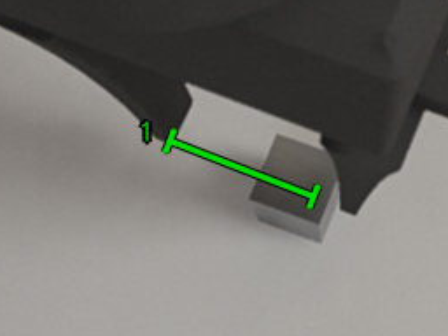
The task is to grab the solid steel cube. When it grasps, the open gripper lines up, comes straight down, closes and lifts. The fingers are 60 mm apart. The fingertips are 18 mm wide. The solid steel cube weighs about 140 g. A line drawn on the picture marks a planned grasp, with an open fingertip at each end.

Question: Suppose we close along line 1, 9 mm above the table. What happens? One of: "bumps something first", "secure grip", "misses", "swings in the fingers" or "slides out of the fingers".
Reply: bumps something first
